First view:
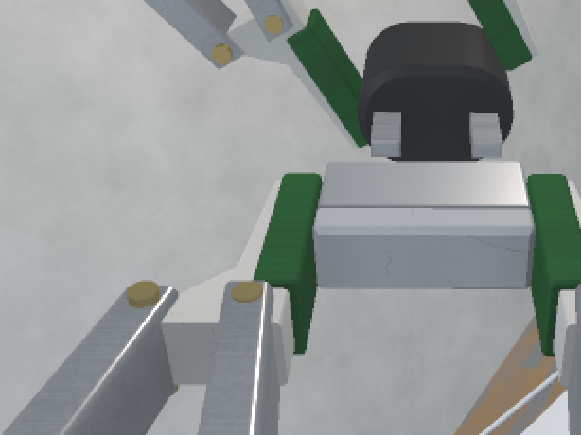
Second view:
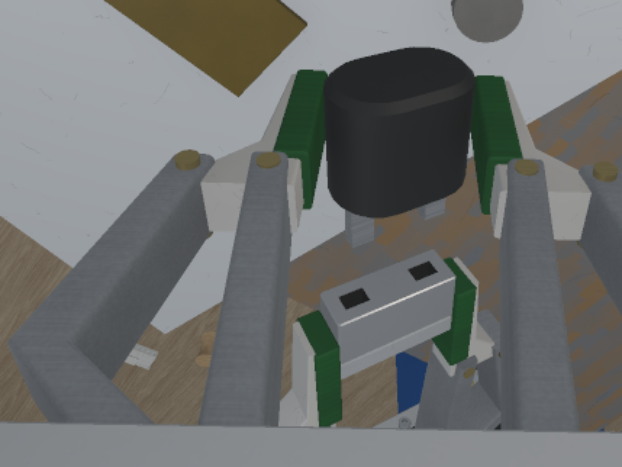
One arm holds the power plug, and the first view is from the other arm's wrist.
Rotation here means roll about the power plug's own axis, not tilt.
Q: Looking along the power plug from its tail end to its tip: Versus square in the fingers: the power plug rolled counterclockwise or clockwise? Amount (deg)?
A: Counterclockwise, 30°

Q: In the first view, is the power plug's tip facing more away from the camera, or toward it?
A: Toward

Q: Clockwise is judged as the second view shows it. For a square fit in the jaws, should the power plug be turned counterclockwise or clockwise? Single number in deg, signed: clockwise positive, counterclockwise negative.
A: 30

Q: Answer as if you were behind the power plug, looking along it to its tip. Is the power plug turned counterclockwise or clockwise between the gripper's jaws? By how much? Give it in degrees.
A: Counterclockwise, 30°
